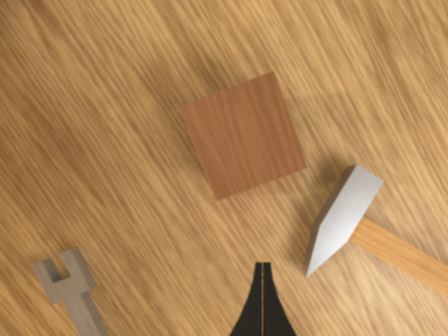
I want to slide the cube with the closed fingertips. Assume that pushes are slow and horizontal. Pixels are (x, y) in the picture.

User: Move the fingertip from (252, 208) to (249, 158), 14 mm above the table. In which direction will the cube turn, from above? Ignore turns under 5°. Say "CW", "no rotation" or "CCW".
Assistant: no rotation
